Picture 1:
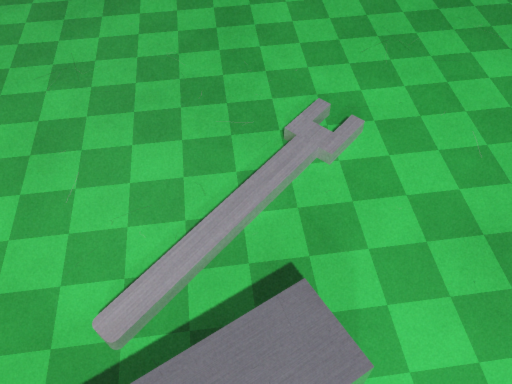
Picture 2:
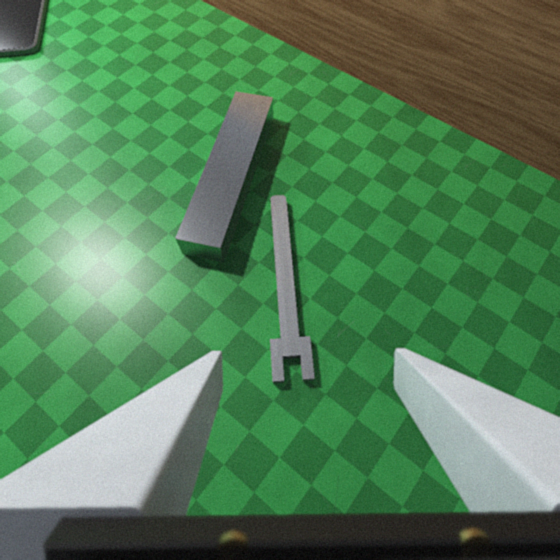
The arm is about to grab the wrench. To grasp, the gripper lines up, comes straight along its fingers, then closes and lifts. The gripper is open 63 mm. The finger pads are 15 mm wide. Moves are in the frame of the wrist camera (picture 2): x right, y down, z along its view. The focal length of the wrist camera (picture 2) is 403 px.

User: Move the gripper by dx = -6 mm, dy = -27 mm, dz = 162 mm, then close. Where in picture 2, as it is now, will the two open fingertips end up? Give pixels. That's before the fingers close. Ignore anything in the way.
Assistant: (244, 287) and (326, 286)

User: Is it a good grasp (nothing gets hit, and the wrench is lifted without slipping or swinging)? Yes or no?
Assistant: No

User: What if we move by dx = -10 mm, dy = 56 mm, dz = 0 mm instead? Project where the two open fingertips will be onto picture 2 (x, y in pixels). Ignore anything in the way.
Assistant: (196, 522) and (367, 520)

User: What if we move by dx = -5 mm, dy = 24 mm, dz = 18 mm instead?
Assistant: (216, 419) and (369, 417)
